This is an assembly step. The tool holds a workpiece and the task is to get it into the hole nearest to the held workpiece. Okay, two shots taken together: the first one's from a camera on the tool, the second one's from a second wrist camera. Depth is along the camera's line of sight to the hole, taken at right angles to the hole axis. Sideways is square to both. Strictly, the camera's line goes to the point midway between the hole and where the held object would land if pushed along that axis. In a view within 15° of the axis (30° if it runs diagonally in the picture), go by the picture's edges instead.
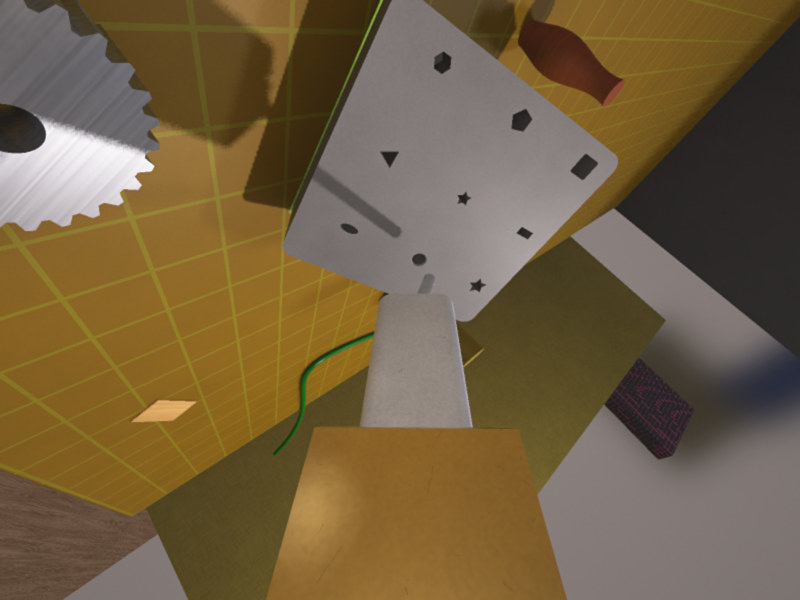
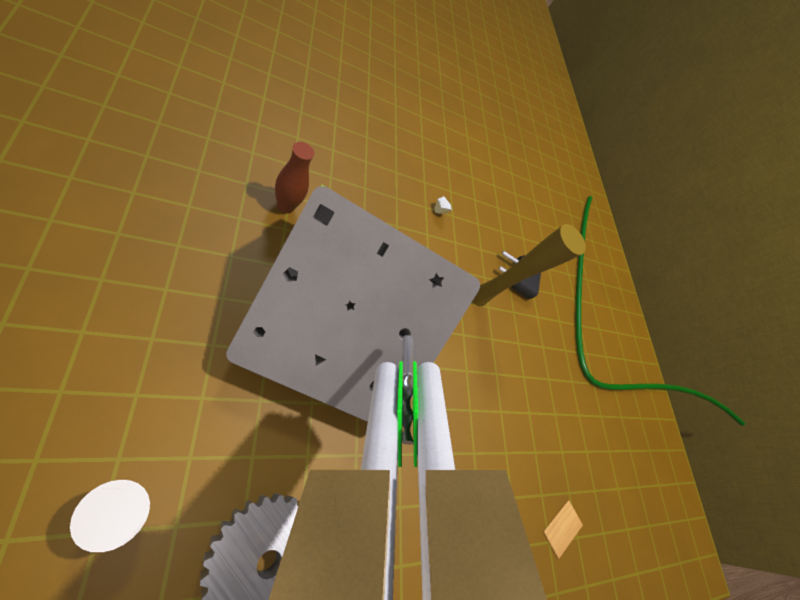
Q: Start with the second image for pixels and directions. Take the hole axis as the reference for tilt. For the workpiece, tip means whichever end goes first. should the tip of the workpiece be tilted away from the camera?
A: yes
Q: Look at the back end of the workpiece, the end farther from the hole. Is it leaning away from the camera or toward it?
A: Away
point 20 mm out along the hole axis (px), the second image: (411, 348)
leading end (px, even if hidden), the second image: (407, 338)
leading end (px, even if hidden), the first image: (429, 278)
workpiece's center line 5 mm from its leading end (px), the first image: (427, 284)
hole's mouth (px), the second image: (404, 334)
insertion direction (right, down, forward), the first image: [-0.10, -0.66, 0.74]
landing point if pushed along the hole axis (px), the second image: (403, 329)
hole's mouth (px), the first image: (418, 259)
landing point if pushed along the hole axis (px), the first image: (425, 258)
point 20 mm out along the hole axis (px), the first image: (425, 289)
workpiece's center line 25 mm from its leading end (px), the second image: (407, 375)
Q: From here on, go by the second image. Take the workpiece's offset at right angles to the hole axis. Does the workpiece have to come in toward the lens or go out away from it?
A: out
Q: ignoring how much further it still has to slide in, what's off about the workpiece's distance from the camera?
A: it's too close
